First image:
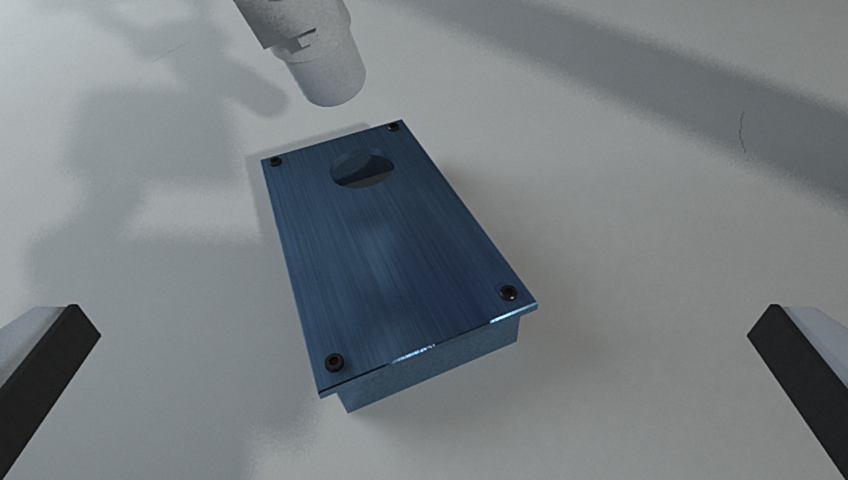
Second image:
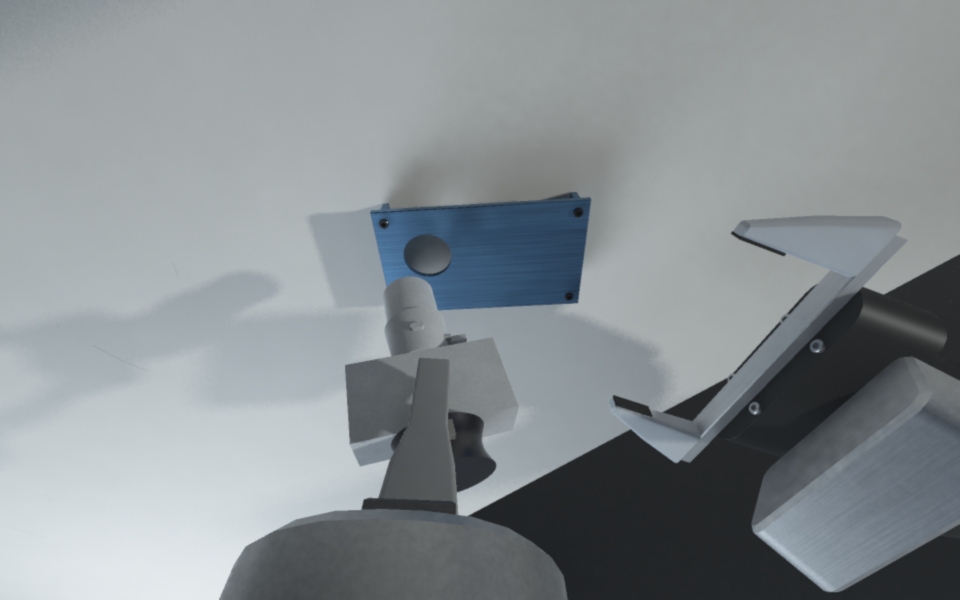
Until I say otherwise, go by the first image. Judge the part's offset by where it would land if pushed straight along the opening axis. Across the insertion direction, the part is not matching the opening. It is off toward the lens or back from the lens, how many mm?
Back from the lens, 6.1 mm.

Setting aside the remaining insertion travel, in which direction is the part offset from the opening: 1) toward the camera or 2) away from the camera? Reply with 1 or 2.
2

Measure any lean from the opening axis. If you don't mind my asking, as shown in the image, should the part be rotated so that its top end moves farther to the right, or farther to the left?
Its top end should move 10° farther to the right.

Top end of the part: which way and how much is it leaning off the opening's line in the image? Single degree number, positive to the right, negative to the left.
-10°

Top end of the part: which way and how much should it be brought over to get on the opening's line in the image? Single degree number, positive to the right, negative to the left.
10°

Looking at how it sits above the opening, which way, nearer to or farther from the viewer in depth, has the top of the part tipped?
Toward the viewer

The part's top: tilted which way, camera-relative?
Toward the camera.

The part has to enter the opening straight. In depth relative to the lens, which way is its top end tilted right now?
Toward the lens

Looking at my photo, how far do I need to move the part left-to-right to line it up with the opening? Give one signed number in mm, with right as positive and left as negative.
+2.4 mm

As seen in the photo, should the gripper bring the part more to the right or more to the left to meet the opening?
It should bring it more to the right.

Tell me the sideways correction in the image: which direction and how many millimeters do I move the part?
Right, 2.4 mm
